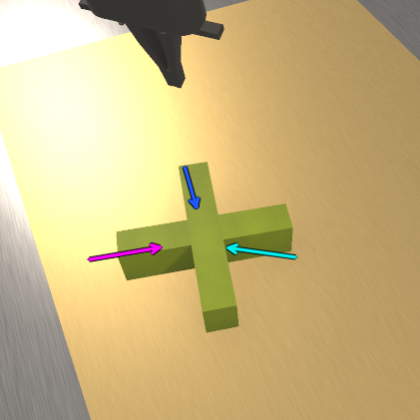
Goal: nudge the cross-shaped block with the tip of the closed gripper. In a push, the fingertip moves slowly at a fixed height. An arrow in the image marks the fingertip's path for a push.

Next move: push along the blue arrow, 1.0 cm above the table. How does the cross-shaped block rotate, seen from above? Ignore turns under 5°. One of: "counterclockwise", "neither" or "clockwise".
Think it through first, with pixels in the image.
The push goes from (184, 167) to (196, 207).
In the image, it goes mostly down.
The center of mass is at (206, 241). Projected to the push's height, it's at (207, 245).
The push's line passes through the center of mass.
Pushing down, through the center of mass, slides it with almost no turn.
Answer: neither
